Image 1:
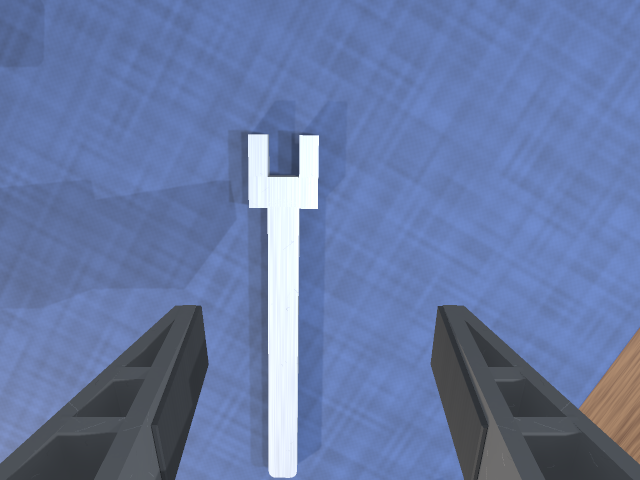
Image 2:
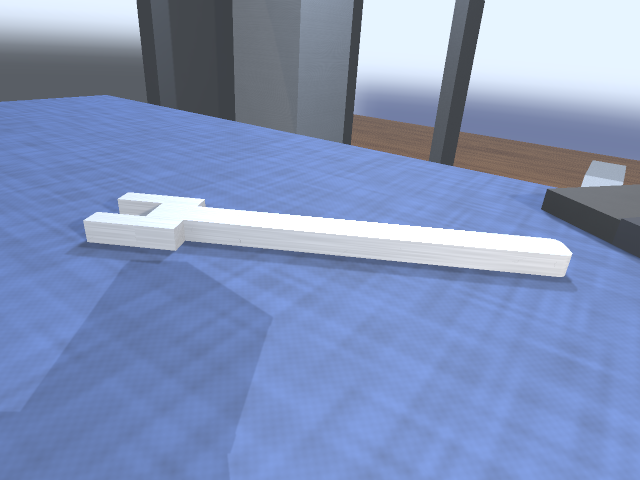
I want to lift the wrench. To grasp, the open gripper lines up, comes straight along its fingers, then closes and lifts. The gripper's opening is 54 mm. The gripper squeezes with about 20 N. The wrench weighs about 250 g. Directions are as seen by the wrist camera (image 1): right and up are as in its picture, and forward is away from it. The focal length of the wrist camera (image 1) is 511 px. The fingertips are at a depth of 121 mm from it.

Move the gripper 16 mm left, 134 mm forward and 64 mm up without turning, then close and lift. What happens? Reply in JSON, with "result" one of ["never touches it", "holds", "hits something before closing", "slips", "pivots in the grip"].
{"result": "holds"}
